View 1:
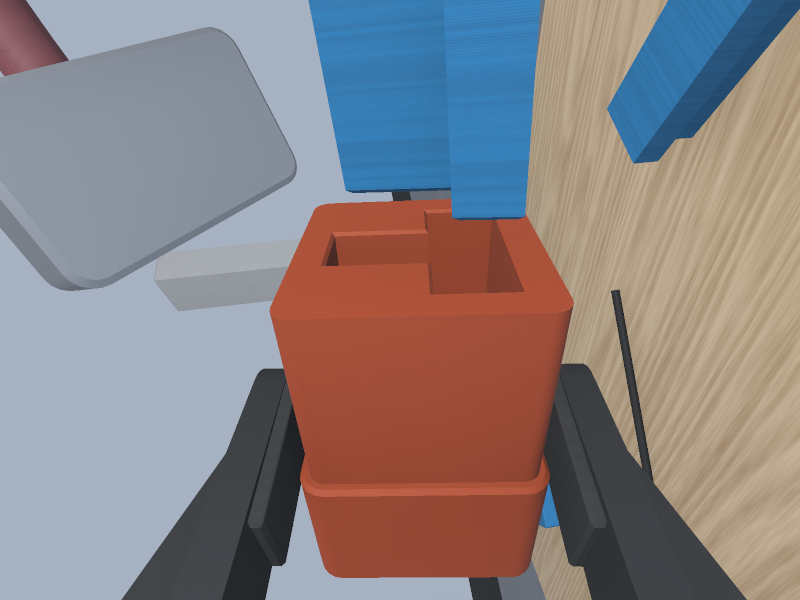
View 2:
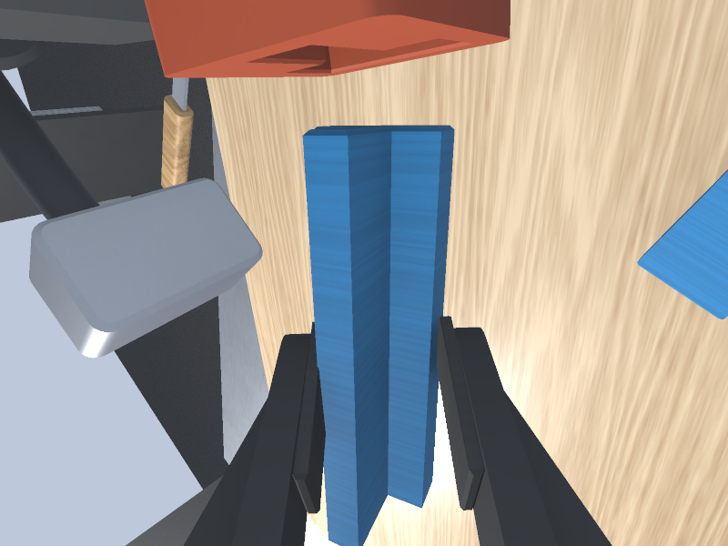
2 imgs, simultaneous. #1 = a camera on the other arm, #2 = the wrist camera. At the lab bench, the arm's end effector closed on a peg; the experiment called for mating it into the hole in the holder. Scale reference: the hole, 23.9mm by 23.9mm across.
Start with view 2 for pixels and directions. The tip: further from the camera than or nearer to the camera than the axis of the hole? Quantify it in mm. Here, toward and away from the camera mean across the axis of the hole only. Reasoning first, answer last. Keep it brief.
View 2: tip at (362, 127), hole at (345, 57)
View 1: tip at (433, 182), hole at (417, 245)
Let g be the gap along the axis, d the offset away from view 2's camera, and s the offset to the right in view 2
s ≈ 1.2 mm
In view 2 it looks 8.8 mm out along the axis: 0.99 g + 0.12 d = 8.8
In view 1 it looks 2.2 mm across the axis (right is positive): 0.82 d + 0.58 s = 2.2
Solving: g = 8.7 mm, d = 1.8 mm
Final answer: Further, 1.8 mm

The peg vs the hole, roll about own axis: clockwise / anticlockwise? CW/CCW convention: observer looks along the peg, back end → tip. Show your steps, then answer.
Across its tip, its midline runs from (303, 127) to (430, 127)
Matched to the hole, that would run from (310, 126) to (425, 127)
So it's rolled about 9° clockwise
Final answer: Clockwise

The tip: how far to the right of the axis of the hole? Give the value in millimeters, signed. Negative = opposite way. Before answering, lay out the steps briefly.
Tip at (362, 127), hole at (345, 57)
Gap along the axis ≈ 8.7 mm
Pushed straight in, it lands at (355, 58)
Its miss has a component of 9.2 px to the right
Scale that way ≈ 7.66 px/mm
Offset = 9.2 / 7.66 = 1.2 mm
Final answer: 1.2

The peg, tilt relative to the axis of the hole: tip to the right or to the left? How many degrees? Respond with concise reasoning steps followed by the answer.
Tip at (362, 127)
50 mm back along its center line: (366, 415)
If it were straight, that would be at (394, 412)
The difference has a component of 28.1 px to the left
At about 5.42 px/mm, that's 28.1 / 5.42 = 5.2 mm
Its back end leans asin(5.2 / 50) = 6° that way, so its tip points to the right
Final answer: Right, 6°

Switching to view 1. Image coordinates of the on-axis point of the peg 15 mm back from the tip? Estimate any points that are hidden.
(424, 45)

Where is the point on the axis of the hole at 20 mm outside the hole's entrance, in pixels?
(413, 82)

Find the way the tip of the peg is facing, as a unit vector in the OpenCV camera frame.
[0.11, 0.78, 0.61]

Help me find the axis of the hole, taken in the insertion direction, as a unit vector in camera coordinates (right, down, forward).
[0.04, 0.83, 0.55]

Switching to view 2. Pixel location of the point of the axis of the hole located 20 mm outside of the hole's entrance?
(363, 210)

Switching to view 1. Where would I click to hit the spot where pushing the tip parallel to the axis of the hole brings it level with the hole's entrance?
(433, 245)

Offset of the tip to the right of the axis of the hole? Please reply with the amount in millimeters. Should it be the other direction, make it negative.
2.2
